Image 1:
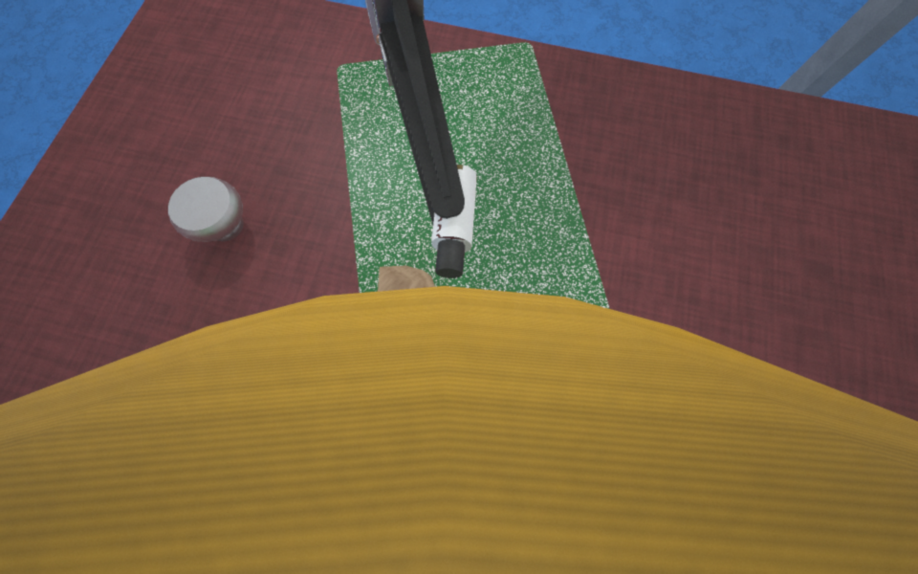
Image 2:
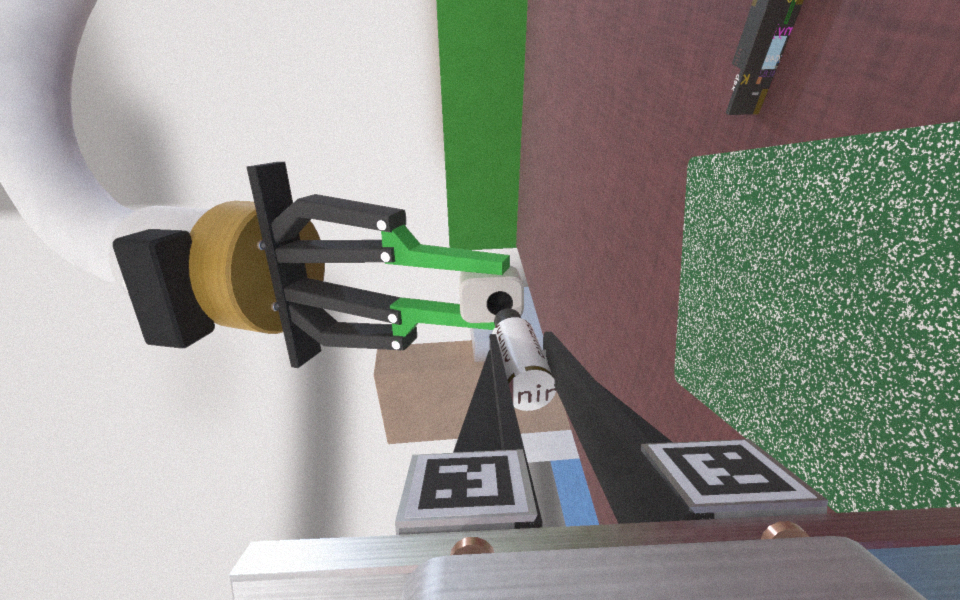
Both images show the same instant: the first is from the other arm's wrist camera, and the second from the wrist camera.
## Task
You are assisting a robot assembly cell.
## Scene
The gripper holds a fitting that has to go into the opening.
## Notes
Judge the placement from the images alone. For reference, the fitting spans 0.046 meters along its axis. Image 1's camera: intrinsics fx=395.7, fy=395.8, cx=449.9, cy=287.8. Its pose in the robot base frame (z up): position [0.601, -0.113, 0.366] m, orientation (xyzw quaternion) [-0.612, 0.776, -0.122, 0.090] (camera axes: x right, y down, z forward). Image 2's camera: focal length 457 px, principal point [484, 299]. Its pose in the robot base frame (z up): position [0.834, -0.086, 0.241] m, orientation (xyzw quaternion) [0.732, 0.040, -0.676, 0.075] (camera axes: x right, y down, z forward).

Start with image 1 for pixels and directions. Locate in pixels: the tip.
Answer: [448, 273]
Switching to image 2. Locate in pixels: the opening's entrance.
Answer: [499, 303]
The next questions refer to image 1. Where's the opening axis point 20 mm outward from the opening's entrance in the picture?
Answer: [448, 263]
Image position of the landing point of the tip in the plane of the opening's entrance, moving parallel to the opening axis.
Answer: [448, 313]
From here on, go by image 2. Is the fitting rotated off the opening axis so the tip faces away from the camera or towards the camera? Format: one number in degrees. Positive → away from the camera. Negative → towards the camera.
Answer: -5
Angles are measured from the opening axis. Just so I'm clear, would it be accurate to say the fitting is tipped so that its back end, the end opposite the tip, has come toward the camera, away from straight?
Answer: No
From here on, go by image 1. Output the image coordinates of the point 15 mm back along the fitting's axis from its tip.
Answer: [452, 239]
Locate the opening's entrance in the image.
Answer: [448, 313]
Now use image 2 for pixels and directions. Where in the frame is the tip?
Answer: [507, 319]
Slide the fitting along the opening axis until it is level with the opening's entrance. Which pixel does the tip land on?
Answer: [503, 304]
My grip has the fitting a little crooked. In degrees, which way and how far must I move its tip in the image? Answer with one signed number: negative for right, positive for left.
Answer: -3°
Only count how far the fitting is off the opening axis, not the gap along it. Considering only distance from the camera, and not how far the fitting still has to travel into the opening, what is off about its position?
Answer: It is too far from the camera
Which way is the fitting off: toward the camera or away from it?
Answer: Away from the camera, 0.6 mm.
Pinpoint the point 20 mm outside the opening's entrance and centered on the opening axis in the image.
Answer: [504, 323]
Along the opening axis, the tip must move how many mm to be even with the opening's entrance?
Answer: 16.3 mm
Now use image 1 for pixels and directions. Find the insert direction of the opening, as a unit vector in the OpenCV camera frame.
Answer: [0.00, 0.96, -0.26]
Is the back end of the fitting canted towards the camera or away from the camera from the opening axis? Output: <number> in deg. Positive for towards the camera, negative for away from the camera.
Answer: -4
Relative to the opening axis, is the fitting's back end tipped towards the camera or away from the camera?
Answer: away
